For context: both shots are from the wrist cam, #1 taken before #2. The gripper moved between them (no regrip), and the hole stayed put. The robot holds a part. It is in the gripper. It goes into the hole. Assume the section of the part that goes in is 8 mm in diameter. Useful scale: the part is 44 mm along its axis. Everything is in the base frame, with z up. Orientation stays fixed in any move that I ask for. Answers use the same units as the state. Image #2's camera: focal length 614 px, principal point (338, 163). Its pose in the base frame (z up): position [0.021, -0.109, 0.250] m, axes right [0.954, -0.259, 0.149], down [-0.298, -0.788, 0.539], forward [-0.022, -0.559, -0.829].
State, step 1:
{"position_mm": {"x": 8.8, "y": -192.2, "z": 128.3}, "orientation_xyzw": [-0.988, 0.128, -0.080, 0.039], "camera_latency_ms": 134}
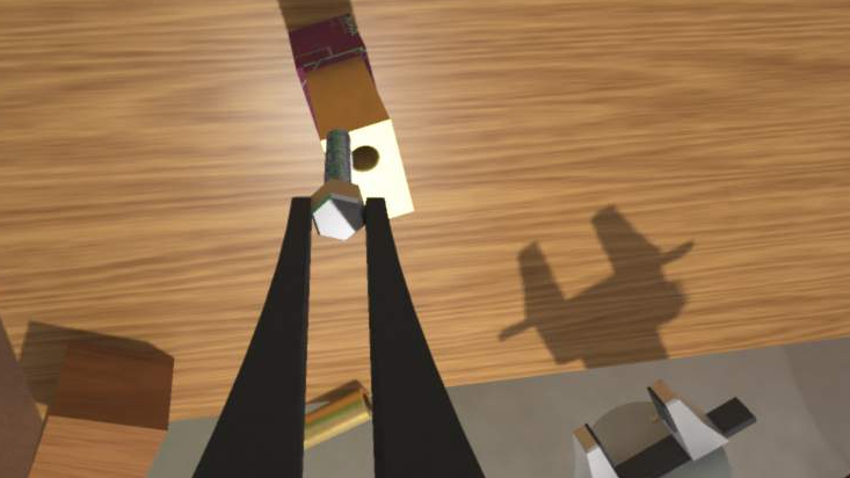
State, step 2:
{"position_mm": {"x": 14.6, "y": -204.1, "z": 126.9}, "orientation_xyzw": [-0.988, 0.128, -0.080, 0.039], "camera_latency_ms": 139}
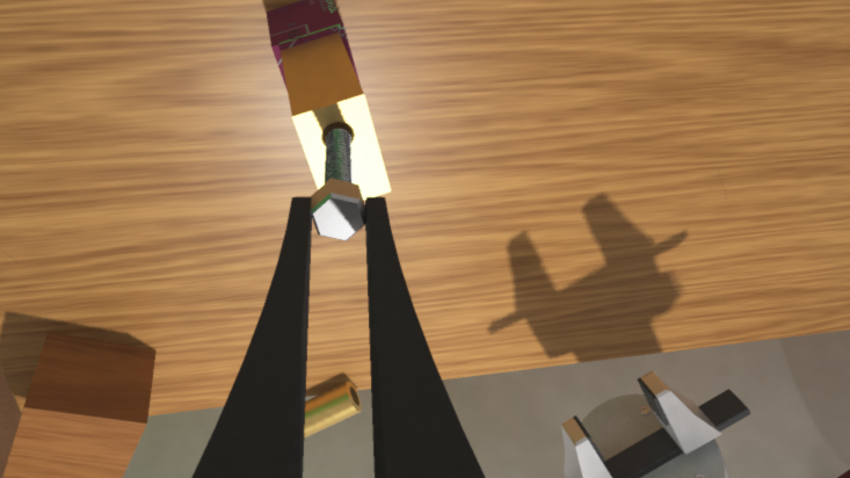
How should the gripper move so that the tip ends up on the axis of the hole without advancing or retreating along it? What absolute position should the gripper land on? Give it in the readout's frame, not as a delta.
{"x": 14.7, "y": -204.1, "z": 126.9}
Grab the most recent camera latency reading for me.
139 ms
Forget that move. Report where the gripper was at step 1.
{"x": 8.8, "y": -192.2, "z": 128.3}
